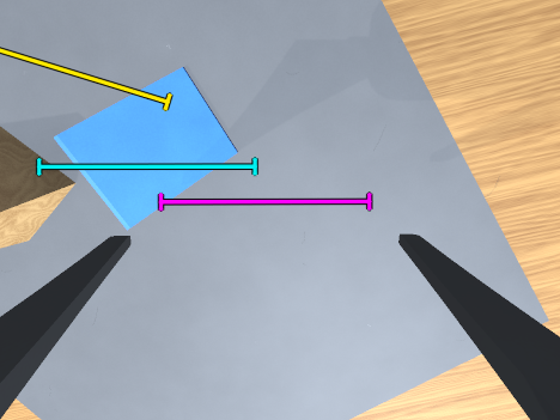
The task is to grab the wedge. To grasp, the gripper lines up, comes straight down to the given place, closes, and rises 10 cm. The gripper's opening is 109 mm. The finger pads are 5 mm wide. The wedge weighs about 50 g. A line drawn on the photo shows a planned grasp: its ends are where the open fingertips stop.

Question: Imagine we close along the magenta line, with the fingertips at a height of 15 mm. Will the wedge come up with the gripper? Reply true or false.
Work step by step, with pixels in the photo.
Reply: Open fingertips: (160, 202) and (369, 201)
Way in: a finger hits the wedge at (139, 218).
Answer: false
